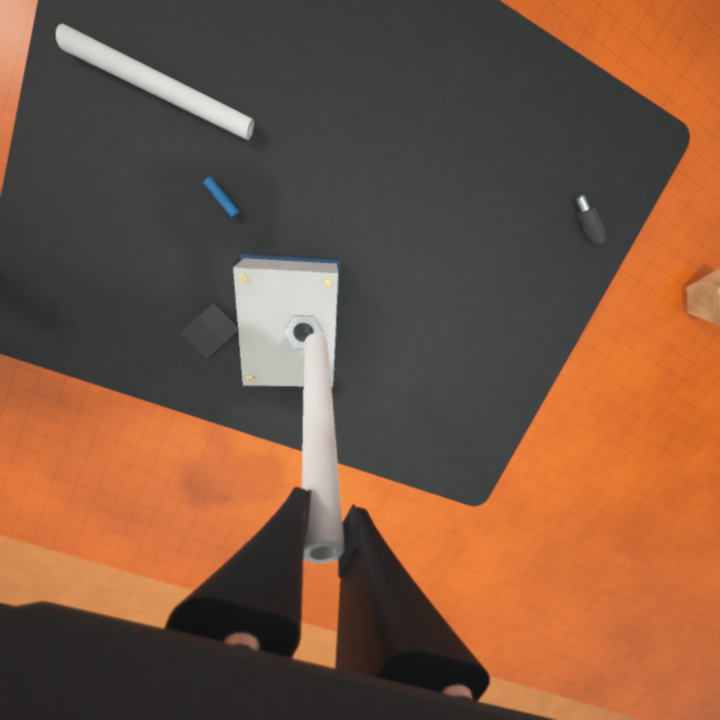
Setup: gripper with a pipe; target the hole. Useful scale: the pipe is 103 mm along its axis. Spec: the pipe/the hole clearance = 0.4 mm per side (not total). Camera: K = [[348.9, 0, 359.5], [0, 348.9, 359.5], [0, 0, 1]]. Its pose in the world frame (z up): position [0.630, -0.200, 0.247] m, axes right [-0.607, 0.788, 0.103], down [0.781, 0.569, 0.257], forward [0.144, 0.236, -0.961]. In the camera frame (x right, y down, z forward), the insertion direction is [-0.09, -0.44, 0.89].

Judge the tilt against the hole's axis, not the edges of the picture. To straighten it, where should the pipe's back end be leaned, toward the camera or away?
It should be leaned toward the camera.

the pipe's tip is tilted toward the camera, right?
yes

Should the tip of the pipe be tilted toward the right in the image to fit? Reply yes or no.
yes

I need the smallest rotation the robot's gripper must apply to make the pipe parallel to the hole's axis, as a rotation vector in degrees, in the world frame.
[7, -6, 0]

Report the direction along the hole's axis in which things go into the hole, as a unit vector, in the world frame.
[-0.16, -0.11, -0.98]

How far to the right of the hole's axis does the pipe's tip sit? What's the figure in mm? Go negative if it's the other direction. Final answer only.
7.4

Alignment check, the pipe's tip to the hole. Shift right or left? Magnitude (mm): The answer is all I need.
left, 7.4 mm

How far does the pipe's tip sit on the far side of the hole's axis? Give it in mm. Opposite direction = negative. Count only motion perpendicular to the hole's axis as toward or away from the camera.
-9.4

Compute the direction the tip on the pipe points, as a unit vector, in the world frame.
[-0.26, -0.23, -0.94]

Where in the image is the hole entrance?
[303, 332]

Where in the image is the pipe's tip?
[316, 343]

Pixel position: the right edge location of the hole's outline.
[313, 333]

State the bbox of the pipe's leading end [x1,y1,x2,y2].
[304, 333, 327, 352]

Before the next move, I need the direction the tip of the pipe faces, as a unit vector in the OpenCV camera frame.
[-0.12, -0.57, 0.81]

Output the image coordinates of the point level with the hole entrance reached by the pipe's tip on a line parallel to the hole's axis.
[317, 319]

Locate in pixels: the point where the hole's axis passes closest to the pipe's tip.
[299, 358]

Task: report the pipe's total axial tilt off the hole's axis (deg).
9°
